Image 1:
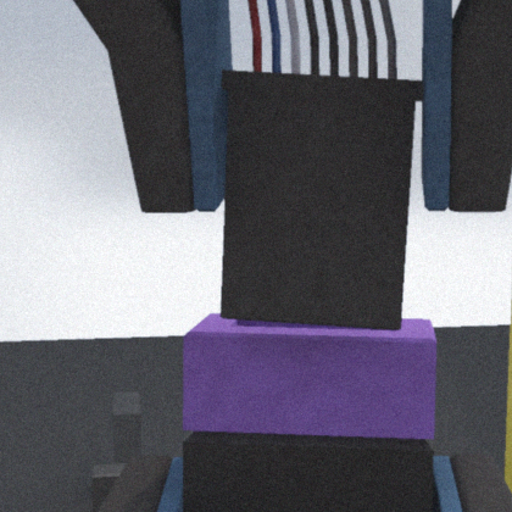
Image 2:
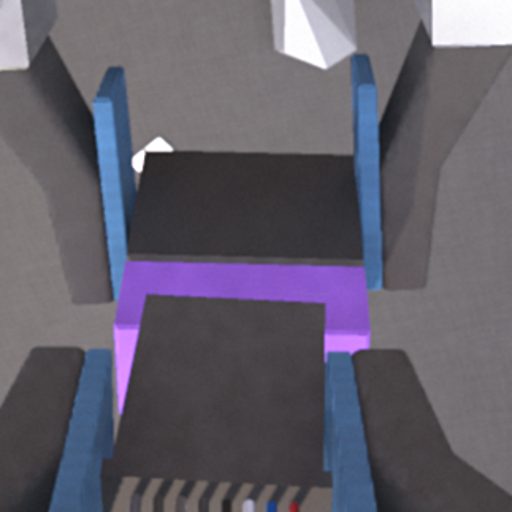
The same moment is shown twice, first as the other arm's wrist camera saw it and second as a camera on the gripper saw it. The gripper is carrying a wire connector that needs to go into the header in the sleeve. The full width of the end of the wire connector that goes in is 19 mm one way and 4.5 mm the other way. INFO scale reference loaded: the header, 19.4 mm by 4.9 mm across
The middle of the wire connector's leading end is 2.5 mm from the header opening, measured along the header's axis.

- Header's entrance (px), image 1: (314, 324)
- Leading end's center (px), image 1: (311, 320)
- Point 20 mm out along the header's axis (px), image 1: (317, 156)
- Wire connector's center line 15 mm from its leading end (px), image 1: (319, 180)
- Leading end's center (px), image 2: (235, 313)
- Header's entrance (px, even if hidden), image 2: (241, 375)
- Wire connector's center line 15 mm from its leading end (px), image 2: (224, 414)
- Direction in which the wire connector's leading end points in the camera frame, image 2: [0.06, -0.49, 0.87]
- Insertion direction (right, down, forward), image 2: [0.02, -0.53, 0.85]
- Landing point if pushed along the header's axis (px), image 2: (236, 297)
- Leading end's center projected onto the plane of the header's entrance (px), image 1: (311, 344)
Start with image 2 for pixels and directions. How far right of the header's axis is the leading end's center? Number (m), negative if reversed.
-0.0009
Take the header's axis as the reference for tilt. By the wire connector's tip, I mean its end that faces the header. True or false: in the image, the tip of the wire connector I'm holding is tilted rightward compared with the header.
True
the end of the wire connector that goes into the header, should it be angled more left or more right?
left
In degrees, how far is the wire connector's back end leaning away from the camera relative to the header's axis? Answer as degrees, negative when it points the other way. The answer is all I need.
-2.0
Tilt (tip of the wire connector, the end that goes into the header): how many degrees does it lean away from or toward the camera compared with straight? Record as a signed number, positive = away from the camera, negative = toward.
2.0°
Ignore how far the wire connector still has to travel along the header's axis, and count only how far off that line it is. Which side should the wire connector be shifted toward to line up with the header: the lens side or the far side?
the far side
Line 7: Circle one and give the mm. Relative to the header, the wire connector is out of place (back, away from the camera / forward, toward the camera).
Forward, toward the camera, 11.6 mm
